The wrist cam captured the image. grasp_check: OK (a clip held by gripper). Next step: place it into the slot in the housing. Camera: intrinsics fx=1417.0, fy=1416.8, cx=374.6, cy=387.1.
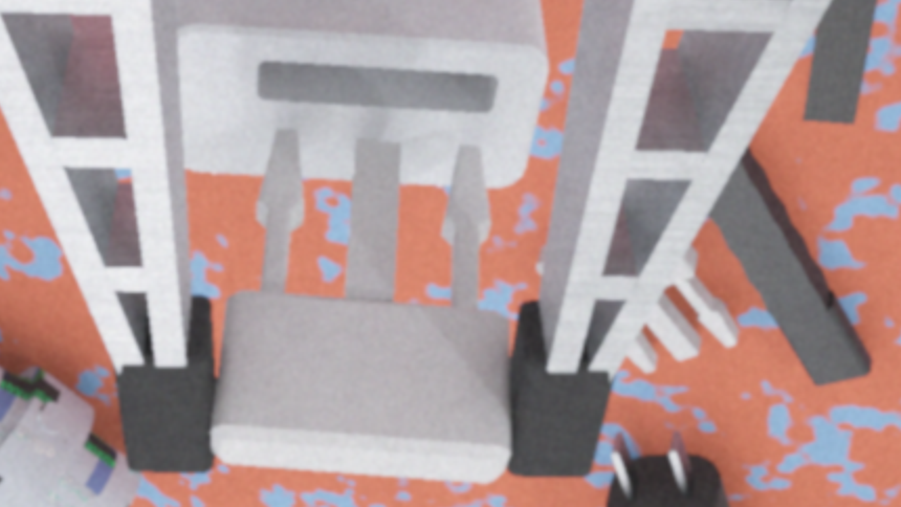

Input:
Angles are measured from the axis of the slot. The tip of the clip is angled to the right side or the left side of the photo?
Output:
It is angled to the right side.

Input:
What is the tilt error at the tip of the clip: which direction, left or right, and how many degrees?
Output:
Right, 4°

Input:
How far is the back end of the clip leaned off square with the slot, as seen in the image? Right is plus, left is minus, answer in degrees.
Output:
-4°

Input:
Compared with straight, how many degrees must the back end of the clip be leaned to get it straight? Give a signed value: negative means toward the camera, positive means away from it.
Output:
-10°

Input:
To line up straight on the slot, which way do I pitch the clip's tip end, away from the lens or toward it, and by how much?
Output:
Away from the lens, 10°

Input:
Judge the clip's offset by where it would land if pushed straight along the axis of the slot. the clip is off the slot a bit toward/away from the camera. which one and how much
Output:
away, 6 mm

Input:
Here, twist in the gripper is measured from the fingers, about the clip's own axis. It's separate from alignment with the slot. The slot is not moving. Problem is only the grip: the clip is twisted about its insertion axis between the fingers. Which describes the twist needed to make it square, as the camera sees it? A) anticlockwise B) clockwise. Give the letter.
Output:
A
